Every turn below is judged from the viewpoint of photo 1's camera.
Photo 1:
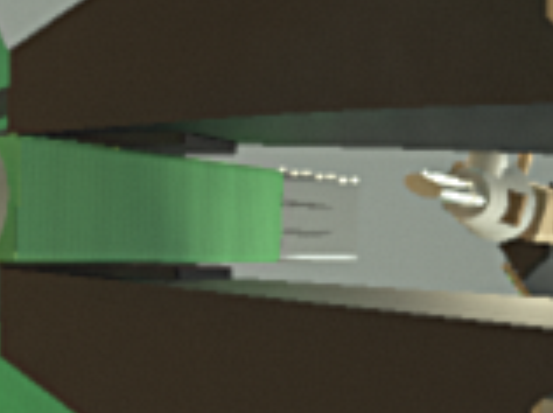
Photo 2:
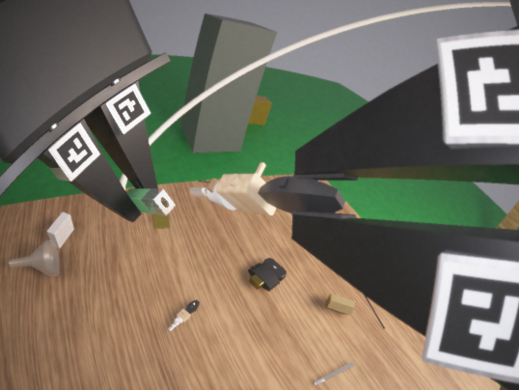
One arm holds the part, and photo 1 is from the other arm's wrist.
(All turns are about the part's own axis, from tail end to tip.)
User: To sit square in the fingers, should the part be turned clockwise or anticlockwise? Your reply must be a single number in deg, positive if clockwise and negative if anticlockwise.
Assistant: 31
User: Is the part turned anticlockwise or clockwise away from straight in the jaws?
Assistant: anticlockwise
